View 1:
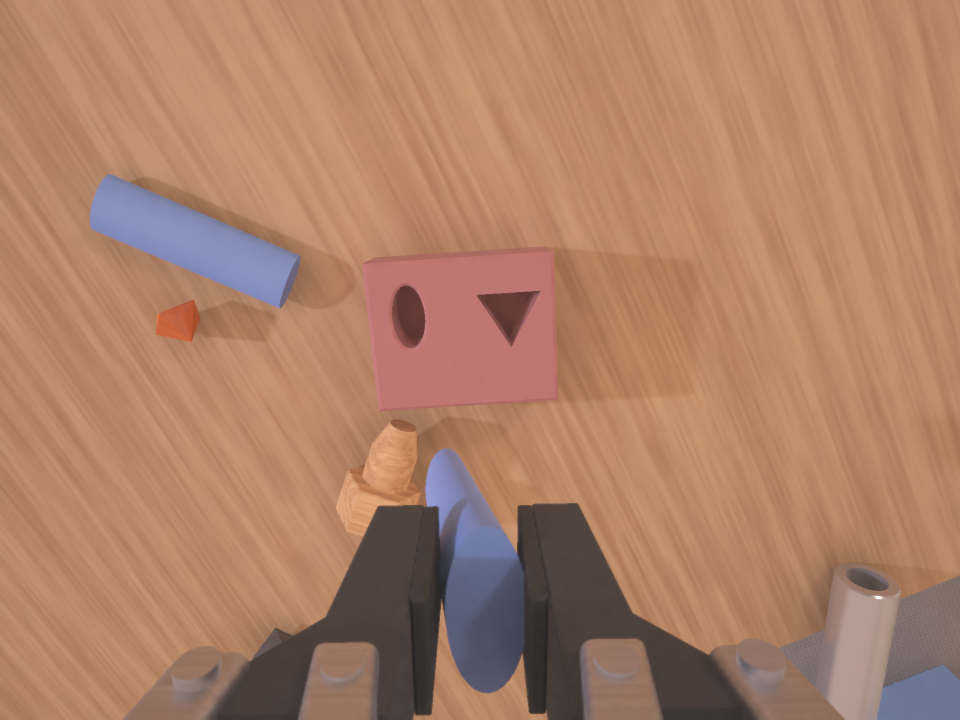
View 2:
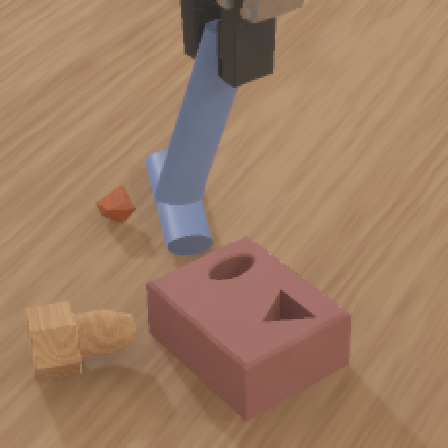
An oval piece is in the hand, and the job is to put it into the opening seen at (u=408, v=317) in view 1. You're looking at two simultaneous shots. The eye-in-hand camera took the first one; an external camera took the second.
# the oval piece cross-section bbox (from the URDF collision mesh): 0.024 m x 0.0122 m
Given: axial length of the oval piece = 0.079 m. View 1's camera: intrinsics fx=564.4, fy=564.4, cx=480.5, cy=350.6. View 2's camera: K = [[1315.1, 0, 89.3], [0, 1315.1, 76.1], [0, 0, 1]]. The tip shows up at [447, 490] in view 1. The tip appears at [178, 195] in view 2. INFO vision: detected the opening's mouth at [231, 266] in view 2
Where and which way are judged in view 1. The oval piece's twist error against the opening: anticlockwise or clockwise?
The twist error is clockwise.
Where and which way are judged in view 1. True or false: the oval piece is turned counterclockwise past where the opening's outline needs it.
False
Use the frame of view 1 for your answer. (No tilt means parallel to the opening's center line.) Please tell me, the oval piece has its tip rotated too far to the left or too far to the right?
Too far to the left.
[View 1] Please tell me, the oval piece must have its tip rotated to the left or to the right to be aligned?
To the right.
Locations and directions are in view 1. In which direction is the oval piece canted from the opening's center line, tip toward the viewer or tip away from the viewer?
away
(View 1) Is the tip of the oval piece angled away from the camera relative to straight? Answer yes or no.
yes
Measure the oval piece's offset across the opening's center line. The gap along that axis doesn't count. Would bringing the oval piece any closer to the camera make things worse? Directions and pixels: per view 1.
No
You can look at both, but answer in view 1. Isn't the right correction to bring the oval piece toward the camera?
Yes
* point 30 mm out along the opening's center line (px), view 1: [397, 334]
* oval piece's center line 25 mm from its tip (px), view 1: [454, 513]
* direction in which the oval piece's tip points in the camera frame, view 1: [-0.13, 0.03, 0.99]
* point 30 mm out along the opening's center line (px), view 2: [230, 213]
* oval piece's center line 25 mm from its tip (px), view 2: [194, 144]
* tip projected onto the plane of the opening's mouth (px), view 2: [183, 317]
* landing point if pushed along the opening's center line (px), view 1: [455, 411]
